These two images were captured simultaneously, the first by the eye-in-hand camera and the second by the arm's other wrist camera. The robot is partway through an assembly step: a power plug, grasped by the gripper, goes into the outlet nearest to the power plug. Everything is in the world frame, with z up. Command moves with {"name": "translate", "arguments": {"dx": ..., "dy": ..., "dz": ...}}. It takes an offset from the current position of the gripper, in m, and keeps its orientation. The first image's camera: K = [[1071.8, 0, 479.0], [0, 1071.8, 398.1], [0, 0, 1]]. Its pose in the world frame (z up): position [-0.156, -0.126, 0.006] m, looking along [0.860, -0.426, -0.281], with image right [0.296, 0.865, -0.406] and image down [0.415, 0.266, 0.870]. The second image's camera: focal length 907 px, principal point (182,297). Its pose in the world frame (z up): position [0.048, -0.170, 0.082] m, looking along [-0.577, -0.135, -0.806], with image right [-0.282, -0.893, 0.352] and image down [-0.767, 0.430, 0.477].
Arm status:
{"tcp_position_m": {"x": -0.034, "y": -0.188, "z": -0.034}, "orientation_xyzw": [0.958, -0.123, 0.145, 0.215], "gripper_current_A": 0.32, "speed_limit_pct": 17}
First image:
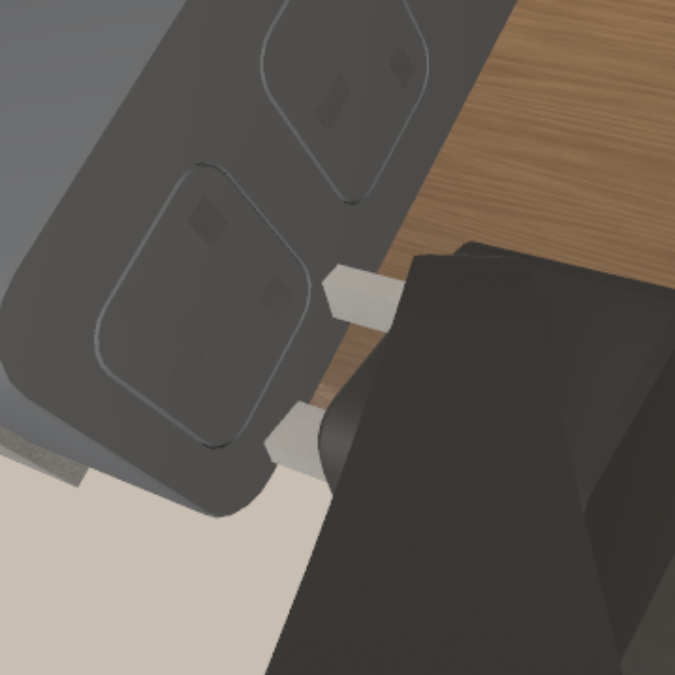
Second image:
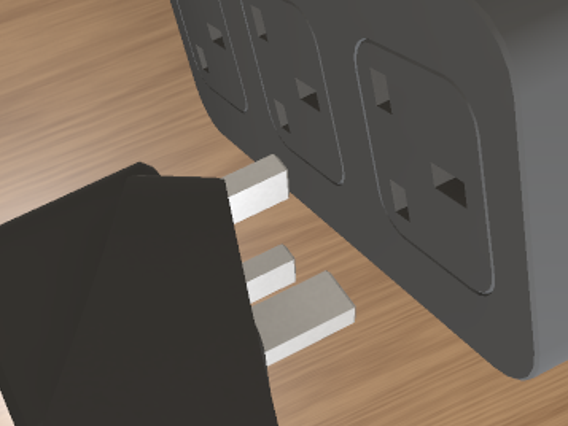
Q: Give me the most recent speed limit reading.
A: 17%

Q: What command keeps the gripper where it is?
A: {"name": "translate", "arguments": {"dx": 0.000, "dy": 0.000, "dz": 0.000}}
